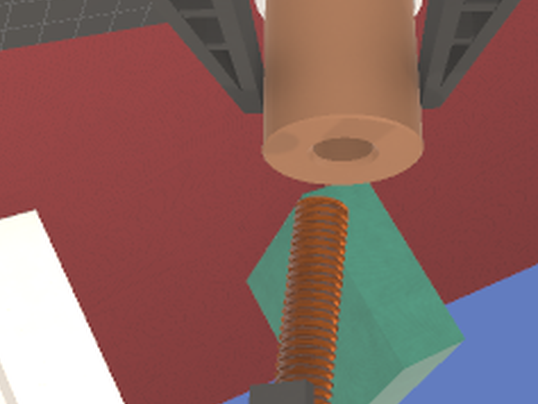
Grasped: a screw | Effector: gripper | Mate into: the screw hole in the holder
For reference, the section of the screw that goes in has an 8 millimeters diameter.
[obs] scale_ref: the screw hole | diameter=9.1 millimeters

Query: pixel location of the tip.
x=322, y=207

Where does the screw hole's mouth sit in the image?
x=343, y=153

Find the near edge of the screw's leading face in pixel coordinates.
x=322, y=195

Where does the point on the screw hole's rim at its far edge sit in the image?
x=343, y=166

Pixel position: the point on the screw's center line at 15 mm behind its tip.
x=311, y=306

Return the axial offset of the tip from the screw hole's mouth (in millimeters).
9

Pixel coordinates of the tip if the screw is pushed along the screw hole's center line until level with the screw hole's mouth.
x=321, y=153

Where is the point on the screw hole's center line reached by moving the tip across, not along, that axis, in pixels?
x=344, y=207

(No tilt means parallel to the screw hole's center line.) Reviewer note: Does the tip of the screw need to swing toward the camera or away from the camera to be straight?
The tip needs to swing 4° toward the camera.

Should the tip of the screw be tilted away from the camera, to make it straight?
No

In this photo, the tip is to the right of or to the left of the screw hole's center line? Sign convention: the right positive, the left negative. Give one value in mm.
-3

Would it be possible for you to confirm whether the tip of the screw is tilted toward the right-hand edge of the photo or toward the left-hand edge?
It is tilted toward the right-hand edge.

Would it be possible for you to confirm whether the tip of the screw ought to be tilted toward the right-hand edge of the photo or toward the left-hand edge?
It ought to be tilted toward the left-hand edge.
